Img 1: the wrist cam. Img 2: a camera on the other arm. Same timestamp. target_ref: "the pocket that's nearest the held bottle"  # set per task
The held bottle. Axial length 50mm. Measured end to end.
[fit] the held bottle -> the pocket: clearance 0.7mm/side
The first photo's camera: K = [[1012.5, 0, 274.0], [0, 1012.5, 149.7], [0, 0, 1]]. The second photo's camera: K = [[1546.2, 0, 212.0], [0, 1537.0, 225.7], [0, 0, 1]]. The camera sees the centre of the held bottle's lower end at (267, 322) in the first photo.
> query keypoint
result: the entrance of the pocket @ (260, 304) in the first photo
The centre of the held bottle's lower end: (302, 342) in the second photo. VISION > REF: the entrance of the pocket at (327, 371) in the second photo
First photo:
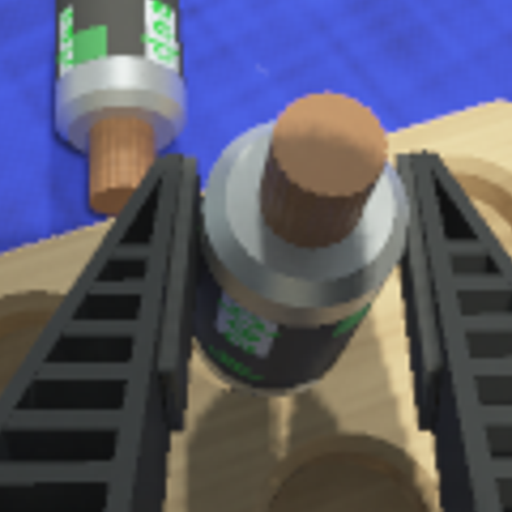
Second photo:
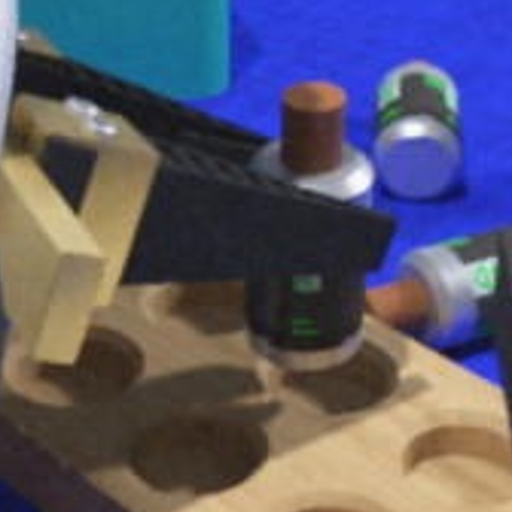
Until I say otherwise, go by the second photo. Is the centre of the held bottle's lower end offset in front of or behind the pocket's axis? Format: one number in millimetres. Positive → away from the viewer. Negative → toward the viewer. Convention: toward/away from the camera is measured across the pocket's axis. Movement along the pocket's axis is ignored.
-3

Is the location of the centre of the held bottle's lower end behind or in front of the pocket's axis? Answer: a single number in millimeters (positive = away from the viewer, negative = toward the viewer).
-3

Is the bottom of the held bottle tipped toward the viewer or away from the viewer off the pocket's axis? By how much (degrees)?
3 degrees away
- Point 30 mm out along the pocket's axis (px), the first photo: (275, 213)
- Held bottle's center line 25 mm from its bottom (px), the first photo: (292, 251)
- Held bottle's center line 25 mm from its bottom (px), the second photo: (307, 226)
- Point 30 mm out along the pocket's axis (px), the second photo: (334, 231)
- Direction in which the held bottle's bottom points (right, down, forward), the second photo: [0.00, 0.84, 0.54]
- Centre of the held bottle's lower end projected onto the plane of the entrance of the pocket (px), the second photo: (301, 378)
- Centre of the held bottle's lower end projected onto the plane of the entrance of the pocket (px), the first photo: (263, 341)

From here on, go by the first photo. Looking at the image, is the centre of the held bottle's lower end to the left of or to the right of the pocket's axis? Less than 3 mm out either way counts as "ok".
ok

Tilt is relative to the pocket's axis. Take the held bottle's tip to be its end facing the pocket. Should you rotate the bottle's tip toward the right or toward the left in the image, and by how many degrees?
Toward the right, 3°

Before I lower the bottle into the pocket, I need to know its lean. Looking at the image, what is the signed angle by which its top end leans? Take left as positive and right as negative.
-3°

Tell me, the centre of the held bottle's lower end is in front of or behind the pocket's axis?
In front

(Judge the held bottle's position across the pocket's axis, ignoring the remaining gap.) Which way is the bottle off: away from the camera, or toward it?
toward
